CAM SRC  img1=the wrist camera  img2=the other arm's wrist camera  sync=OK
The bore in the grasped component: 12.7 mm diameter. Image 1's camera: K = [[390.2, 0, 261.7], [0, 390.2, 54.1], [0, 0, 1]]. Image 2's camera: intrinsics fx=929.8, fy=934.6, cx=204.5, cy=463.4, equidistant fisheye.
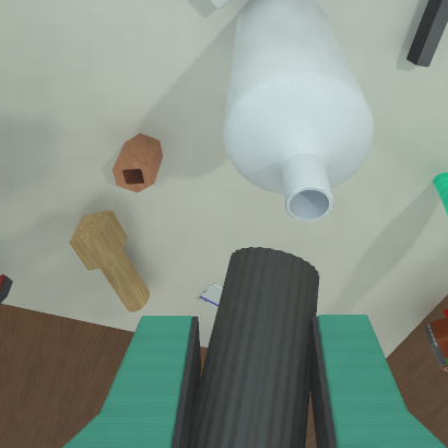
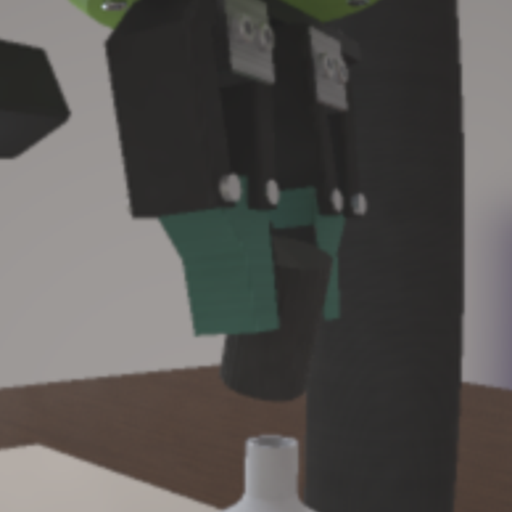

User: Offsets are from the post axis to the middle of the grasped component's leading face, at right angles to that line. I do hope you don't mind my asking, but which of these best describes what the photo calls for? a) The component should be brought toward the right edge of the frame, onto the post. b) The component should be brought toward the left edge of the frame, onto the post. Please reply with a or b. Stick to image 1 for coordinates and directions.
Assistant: a

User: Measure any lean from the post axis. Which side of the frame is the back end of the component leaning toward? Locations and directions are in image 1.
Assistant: Left

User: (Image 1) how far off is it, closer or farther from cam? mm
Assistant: farther, 0.7 mm

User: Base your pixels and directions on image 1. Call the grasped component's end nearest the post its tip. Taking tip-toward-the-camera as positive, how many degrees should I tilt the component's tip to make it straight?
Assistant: -15 degrees

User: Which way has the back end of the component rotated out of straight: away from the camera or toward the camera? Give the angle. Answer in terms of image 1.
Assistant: Away from the camera, 15°

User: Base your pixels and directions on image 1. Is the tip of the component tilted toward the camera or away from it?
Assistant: toward
